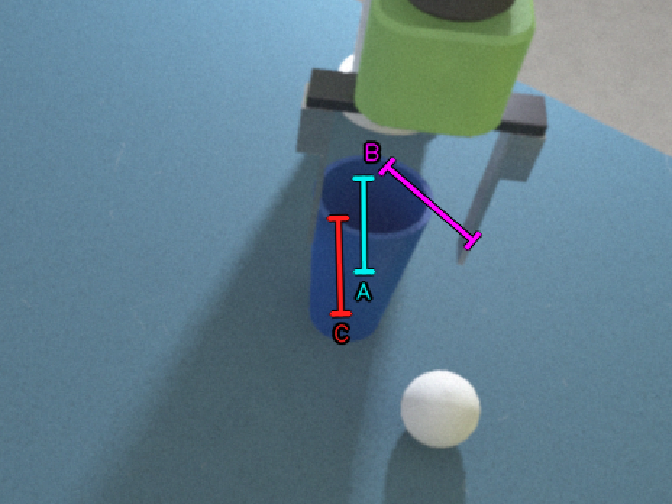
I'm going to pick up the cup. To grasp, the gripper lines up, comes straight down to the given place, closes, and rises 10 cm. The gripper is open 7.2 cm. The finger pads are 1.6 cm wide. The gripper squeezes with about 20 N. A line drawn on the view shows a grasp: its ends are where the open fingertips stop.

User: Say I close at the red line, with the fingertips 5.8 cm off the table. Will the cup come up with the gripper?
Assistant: No
